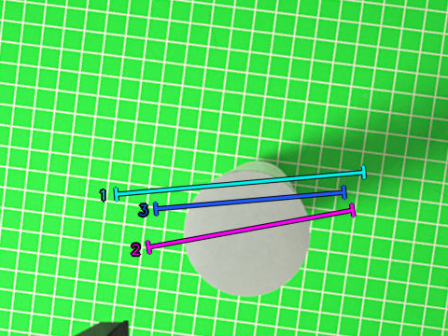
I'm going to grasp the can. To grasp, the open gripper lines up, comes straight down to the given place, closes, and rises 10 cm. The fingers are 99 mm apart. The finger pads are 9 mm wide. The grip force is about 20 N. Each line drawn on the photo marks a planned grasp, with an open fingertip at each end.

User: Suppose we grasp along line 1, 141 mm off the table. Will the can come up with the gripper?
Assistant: No.
